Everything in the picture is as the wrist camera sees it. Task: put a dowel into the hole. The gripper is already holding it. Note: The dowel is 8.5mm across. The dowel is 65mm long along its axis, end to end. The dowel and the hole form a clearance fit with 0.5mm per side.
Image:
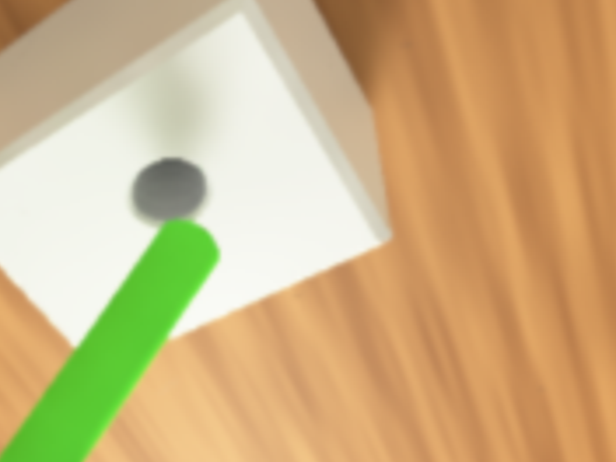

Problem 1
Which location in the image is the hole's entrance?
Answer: (168, 193)

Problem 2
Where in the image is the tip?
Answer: (192, 240)

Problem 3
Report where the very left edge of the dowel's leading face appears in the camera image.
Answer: (168, 231)

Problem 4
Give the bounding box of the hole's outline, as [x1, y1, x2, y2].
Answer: [130, 160, 207, 224]

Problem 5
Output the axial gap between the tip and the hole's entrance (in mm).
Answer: 7

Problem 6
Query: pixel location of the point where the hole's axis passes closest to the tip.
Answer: (166, 229)

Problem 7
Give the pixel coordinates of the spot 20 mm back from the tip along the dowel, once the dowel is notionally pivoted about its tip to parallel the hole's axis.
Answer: (190, 354)

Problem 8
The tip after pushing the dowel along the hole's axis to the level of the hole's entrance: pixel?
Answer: (193, 204)

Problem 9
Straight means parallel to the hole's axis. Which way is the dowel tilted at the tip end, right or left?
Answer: Right

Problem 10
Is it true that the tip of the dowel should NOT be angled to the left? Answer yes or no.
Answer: no

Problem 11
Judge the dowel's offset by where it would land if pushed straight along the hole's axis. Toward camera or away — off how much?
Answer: 2 mm away from the camera.

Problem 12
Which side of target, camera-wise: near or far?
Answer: Far.

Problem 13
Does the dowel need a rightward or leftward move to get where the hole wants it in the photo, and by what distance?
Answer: Leftward, 3 mm

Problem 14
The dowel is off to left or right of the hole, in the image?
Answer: Right

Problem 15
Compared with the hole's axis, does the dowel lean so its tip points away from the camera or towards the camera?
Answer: Towards
